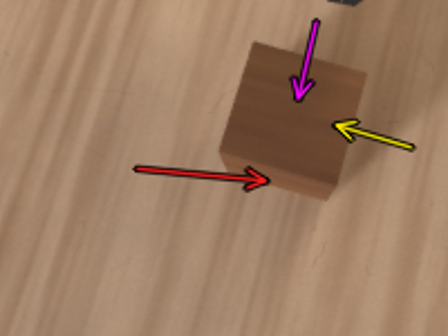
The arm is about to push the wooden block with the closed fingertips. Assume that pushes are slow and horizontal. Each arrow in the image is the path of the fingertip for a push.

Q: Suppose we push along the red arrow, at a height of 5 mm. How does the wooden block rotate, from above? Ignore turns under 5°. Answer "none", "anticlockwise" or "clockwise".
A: anticlockwise
